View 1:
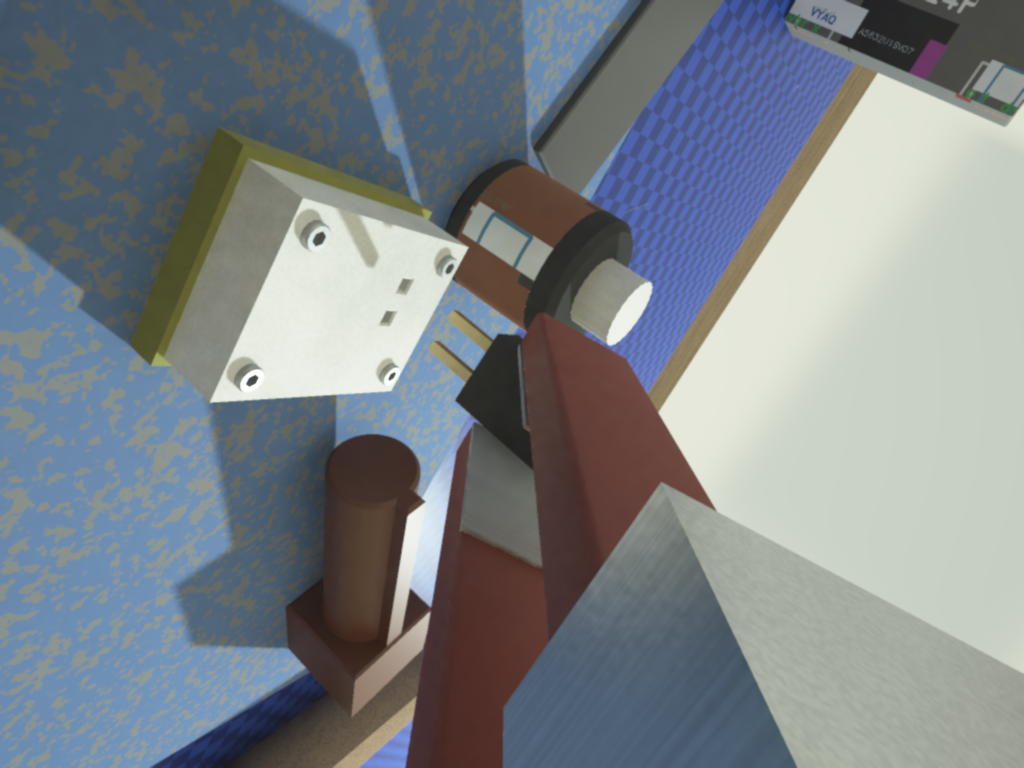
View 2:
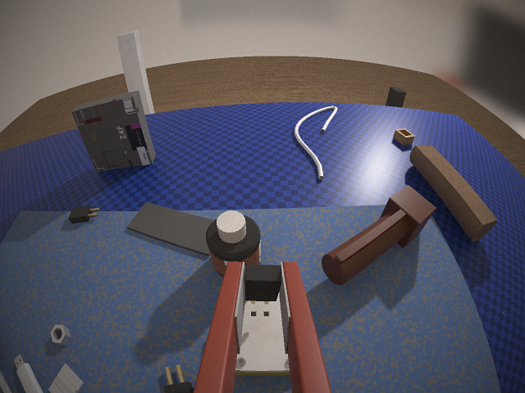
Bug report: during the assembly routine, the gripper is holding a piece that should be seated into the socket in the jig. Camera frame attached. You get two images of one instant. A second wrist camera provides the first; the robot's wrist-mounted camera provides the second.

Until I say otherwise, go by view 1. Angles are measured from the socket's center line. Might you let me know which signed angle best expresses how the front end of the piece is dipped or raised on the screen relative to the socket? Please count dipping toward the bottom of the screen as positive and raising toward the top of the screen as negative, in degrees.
-3°

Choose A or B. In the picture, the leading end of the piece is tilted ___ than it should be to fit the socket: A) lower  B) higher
B

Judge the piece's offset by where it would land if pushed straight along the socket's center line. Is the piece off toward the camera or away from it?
away
